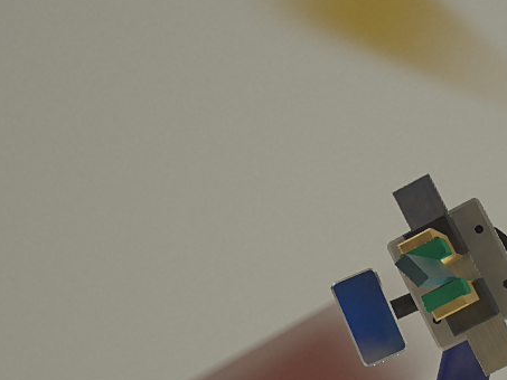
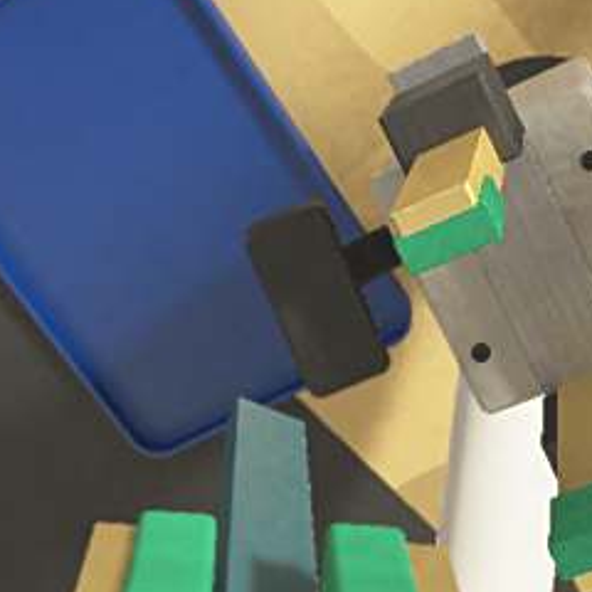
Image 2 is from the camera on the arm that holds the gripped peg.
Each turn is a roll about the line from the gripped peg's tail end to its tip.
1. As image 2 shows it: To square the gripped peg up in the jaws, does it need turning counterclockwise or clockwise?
Counterclockwise

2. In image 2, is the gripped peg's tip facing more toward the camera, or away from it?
Away
